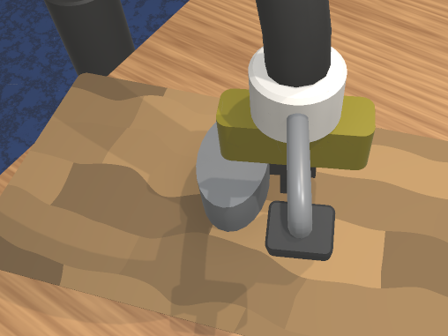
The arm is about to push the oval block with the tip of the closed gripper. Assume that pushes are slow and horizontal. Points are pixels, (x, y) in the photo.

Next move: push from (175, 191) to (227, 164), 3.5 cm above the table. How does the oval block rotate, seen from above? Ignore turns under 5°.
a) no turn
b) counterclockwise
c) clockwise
a
